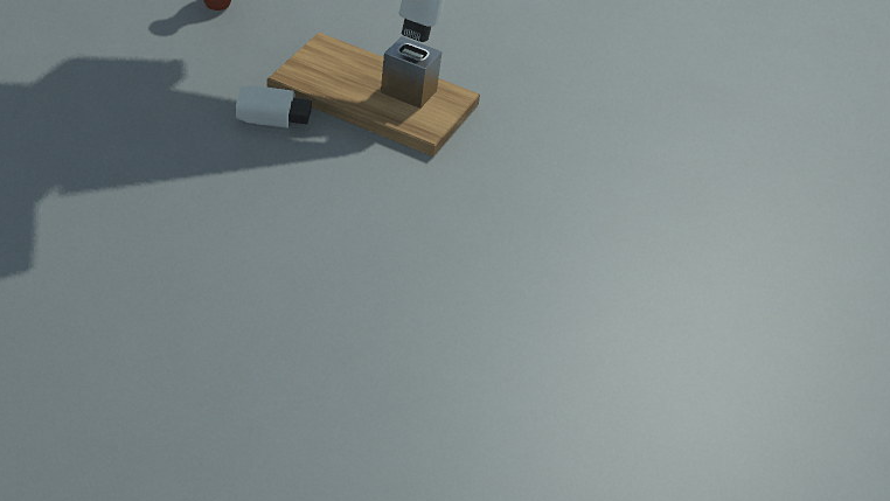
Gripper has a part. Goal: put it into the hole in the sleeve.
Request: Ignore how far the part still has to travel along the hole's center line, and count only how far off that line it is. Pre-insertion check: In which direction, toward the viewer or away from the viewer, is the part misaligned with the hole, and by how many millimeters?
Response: Away from the viewer, 4.3 mm

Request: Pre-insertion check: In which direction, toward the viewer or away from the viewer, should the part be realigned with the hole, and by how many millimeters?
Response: Toward the viewer, 4.3 mm

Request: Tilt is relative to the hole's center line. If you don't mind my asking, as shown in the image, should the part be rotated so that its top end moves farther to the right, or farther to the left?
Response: Its top end should move 6° farther to the left.

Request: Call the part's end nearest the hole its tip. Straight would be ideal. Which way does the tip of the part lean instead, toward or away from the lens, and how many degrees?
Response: Toward the lens, 15°

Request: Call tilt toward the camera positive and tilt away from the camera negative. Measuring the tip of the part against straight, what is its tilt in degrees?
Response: +15°
